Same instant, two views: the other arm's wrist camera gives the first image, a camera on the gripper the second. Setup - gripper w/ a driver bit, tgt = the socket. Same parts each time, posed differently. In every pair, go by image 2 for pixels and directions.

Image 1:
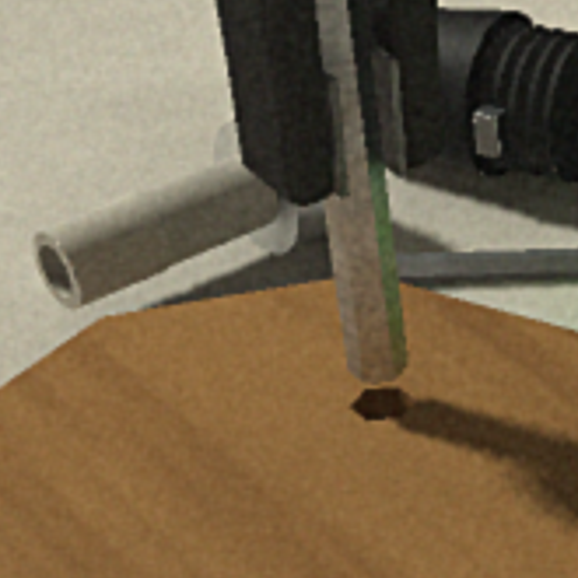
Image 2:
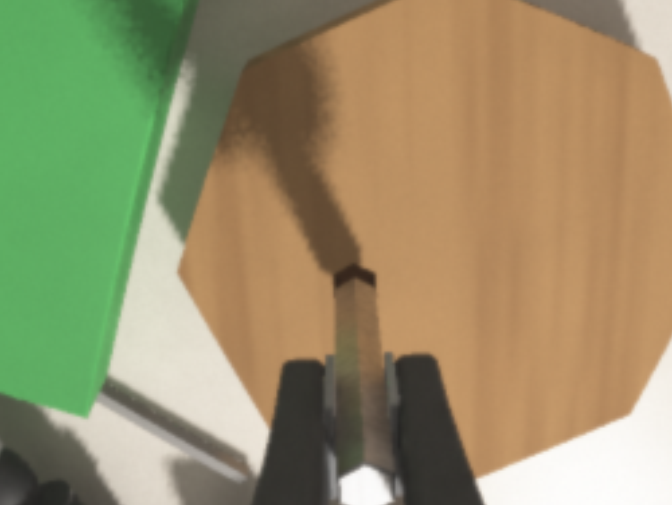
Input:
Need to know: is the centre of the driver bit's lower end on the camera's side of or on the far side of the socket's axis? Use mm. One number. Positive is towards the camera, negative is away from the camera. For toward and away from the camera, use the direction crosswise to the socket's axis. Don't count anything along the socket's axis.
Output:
0.0

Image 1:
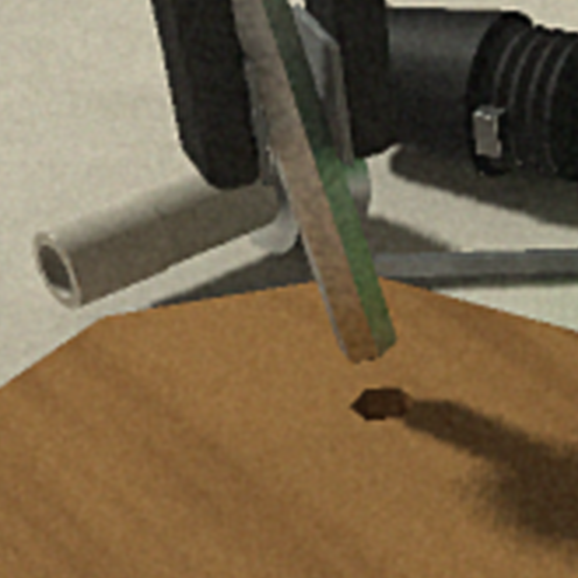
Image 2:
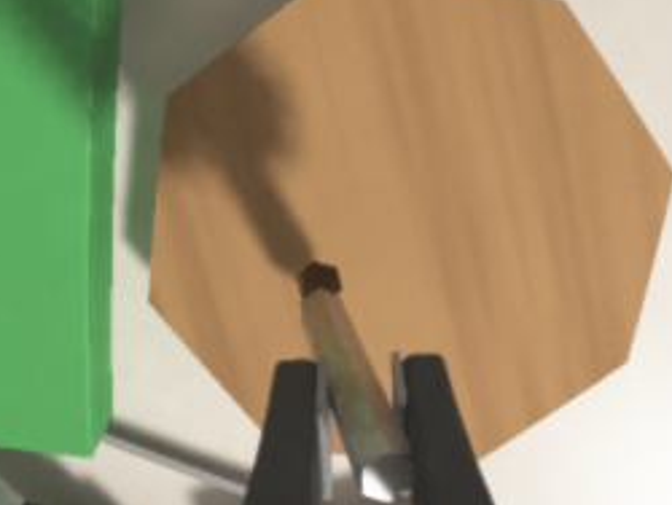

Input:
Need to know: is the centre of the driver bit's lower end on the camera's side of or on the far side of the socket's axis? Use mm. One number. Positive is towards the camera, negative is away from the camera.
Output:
-1.6

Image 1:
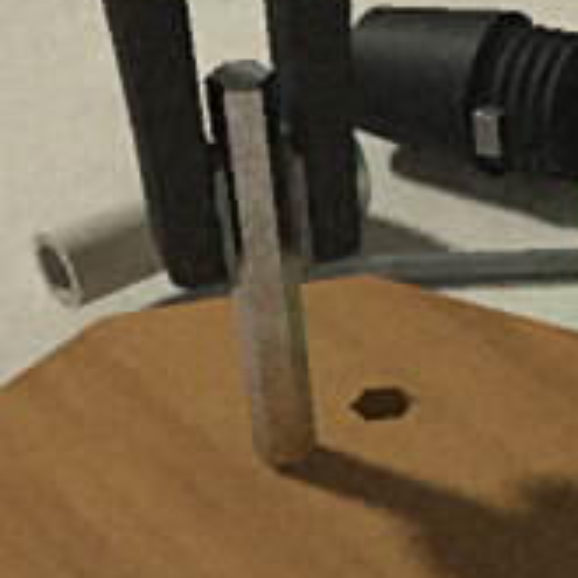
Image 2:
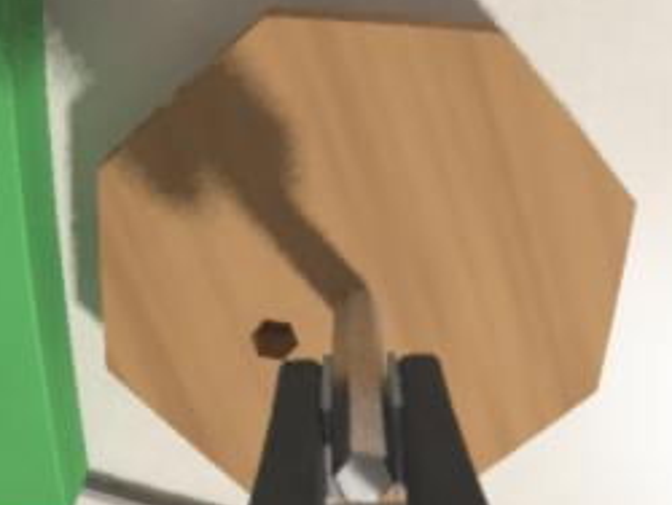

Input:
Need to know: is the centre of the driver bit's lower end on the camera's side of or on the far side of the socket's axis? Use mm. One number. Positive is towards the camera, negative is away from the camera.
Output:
6.9
